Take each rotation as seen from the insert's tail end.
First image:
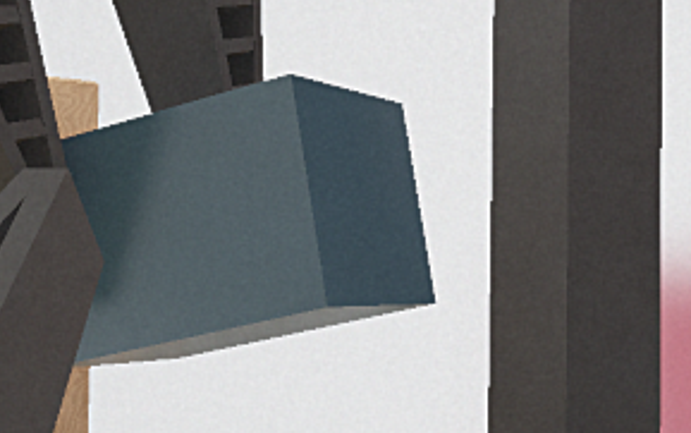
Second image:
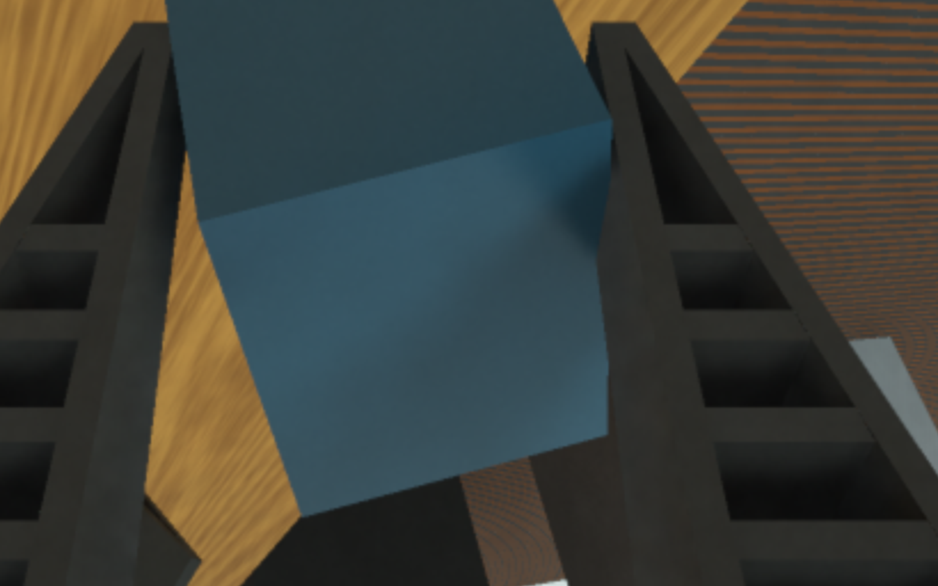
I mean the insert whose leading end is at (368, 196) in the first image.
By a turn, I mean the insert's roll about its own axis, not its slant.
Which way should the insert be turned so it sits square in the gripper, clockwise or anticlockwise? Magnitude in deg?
12.7° clockwise
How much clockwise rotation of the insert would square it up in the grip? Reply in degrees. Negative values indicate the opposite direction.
+12.7
